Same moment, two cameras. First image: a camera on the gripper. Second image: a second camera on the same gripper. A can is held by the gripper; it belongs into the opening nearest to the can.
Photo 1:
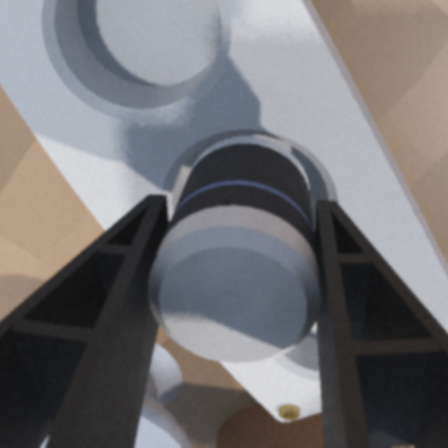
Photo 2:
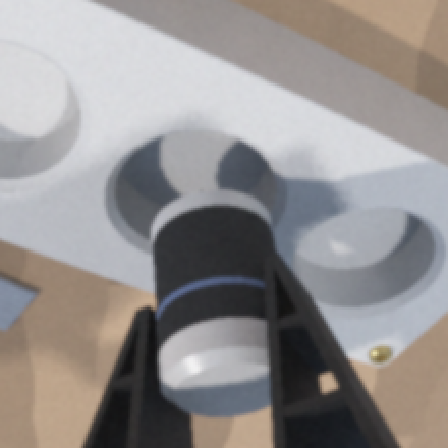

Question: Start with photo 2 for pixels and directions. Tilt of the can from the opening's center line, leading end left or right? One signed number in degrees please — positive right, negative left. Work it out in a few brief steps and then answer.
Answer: Leading end at [210, 222]
30 mm back along its center line: [225, 348]
If it were straight, that would be at [216, 340]
The difference has a component of 8.8 px right
At about 5.56 px/mm, that's 8.8 / 5.56 = 1.6 mm
Its tail end leans asin(1.6 / 30) = 3° that way, so its leading end points left
So: -3
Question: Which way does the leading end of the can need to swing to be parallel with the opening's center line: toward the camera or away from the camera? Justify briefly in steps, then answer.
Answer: Leading end at [210, 222]
30 mm back along its center line: [225, 348]
If it were straight, that would be at [216, 340]
The difference has a component of 9.5 px away from the camera
At about 3.3 px/mm, that's 9.5 / 3.3 = 2.9 mm
Its tail end leans asin(2.9 / 30) = 6° that way, so its leading end points toward the camera
So: away
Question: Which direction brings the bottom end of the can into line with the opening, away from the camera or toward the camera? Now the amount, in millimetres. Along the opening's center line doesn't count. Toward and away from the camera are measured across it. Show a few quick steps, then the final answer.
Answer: Photo 2: leading end at [210, 222], opening at [196, 201]
Photo 1: leading end at [248, 190], opening at [249, 210]
Let g be the gap along the axis, d the offset away from photo 2's camera, and s the offset to the right in photo 2
s ≈ 2.8 mm
In photo 2 it looks 4.4 mm out along the axis: 0.69 g + 0.73 d - 0.01 s = 4.4
In photo 1 it looks -4.0 mm out along the axis: 0.55 g - 0.77 d - 0.33 s = -4.0
Solving: g = 1.2 mm, d = 4.9 mm
So: toward, 4.9 mm
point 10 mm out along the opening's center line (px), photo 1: [246, 238]
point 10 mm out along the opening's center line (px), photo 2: [197, 236]
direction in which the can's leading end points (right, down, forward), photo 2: [-0.05, -0.70, 0.71]
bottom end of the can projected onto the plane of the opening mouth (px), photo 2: [210, 218]
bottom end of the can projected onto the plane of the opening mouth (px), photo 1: [248, 186]
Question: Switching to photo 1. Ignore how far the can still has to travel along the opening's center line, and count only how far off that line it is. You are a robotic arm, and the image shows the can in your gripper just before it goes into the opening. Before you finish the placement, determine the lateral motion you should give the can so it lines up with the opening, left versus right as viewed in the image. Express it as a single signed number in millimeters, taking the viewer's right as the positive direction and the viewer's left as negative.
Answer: +0.6 mm
